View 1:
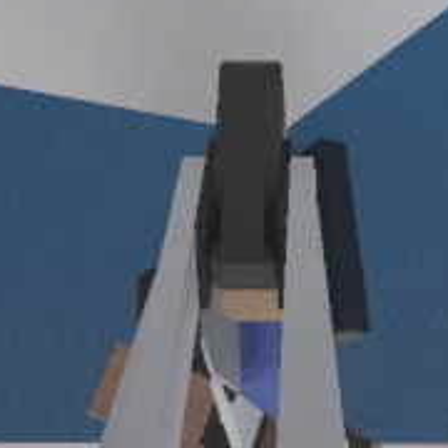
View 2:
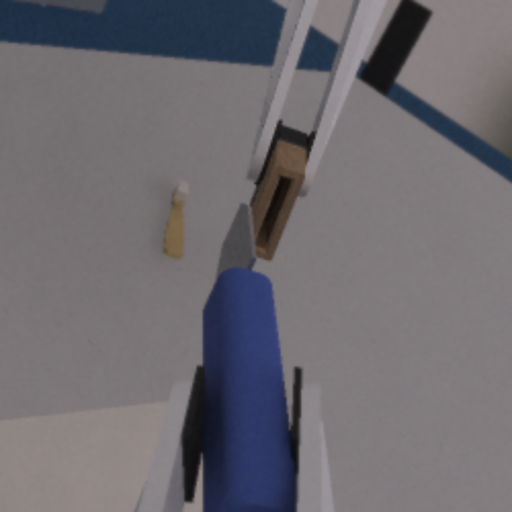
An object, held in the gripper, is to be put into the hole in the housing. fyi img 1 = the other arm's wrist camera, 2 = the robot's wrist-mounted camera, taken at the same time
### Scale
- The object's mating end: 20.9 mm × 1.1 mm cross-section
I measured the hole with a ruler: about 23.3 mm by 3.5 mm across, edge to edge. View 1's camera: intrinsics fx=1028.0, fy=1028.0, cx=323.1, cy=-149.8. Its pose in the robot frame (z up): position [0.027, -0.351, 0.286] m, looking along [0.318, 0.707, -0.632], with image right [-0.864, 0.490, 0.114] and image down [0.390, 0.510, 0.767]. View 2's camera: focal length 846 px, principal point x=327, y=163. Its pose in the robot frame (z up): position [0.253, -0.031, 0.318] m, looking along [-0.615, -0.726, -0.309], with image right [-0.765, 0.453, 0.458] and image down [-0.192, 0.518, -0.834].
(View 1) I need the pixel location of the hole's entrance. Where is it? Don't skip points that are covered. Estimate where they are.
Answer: x=258, y=227

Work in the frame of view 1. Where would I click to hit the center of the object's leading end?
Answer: x=202, y=301

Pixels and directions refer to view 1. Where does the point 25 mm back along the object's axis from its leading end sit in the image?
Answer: x=232, y=329

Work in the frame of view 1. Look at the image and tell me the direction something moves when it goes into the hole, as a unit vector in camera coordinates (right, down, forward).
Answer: [0.00, -0.60, -0.80]

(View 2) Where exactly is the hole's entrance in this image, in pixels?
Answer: x=272, y=214

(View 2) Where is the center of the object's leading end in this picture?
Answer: x=232, y=224

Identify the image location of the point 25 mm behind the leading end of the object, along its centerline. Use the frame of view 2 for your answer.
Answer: x=236, y=282

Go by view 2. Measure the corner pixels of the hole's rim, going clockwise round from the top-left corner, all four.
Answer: x=280, y=177, x=292, y=181, x=264, y=250, x=253, y=246

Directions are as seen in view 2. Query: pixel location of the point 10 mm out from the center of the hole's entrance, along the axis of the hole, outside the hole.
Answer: x=270, y=230

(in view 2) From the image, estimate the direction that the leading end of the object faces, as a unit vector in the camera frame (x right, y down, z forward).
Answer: [-0.13, -0.45, 0.88]

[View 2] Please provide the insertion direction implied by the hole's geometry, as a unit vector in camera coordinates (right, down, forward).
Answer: [0.00, -0.39, 0.92]

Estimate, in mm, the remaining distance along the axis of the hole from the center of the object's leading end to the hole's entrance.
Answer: 24.4 mm

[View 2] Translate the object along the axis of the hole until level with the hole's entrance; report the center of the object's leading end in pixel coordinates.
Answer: x=241, y=184

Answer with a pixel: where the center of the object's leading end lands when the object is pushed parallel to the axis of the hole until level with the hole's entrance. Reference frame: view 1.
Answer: x=188, y=263

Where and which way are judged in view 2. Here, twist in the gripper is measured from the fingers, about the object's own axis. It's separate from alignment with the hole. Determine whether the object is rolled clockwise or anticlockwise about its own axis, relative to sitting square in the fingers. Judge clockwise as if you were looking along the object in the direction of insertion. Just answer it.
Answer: Clockwise

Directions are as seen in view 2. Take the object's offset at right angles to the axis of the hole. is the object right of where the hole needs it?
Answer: no

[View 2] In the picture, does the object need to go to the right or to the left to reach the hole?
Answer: It needs to go to the right.

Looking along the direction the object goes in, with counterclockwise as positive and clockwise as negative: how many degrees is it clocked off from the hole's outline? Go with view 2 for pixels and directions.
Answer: -3°

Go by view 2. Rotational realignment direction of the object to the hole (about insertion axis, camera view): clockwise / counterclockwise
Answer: counterclockwise

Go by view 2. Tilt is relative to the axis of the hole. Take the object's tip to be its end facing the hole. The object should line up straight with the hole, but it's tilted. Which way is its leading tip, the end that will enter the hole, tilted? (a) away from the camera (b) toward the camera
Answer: b

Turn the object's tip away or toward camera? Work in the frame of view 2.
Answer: away

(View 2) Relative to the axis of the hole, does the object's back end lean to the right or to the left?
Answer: Right

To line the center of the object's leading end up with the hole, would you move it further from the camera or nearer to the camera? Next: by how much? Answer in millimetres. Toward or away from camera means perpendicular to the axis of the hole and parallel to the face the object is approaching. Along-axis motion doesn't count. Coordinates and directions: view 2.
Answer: 7.6 mm further

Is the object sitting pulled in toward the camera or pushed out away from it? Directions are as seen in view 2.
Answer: Pulled in toward the camera, 7.6 mm.
